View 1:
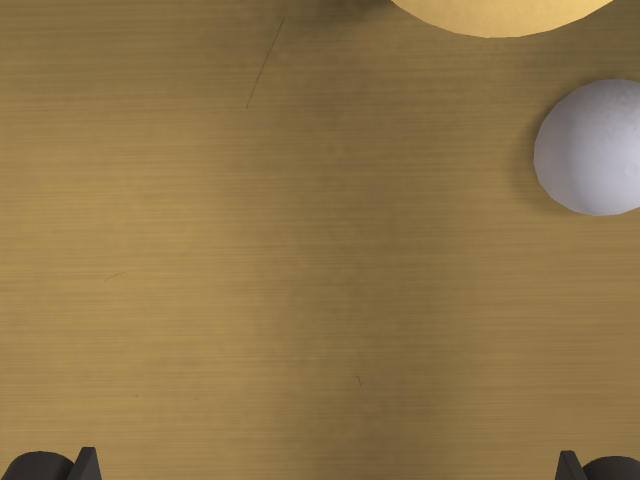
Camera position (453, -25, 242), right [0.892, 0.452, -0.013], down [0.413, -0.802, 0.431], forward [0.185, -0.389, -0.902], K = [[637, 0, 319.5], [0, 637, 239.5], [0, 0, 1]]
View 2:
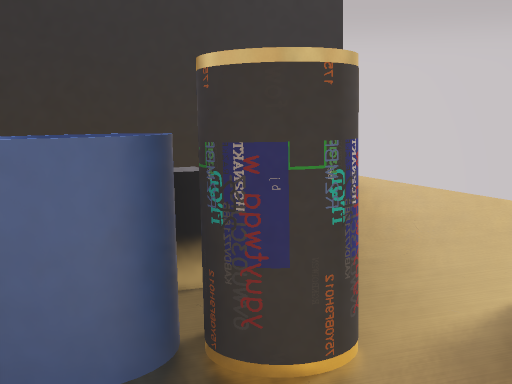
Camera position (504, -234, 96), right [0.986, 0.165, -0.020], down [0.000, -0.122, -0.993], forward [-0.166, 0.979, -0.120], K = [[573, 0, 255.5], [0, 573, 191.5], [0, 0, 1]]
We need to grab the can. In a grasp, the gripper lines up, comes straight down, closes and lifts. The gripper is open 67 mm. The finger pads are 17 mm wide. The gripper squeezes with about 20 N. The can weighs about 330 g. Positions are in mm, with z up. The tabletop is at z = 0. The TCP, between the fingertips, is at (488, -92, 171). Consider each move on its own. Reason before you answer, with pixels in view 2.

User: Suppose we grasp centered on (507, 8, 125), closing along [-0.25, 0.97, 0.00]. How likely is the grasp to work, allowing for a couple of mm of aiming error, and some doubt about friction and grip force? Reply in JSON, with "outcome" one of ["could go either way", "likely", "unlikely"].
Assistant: Open fingertips: (340, 58) and (385, 37)
Their height above the table: 125 mm
Way in: clear.
Between the pads: nothing. They close 3 mm short of it.
Answer: {"outcome": "unlikely"}

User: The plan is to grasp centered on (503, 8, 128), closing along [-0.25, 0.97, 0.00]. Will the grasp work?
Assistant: Open fingertips: (332, 51) and (374, 27)
Their height above the table: 128 mm
Way in: clear.
Between the pads: nothing. They close 6 mm short of it.
Answer: No.
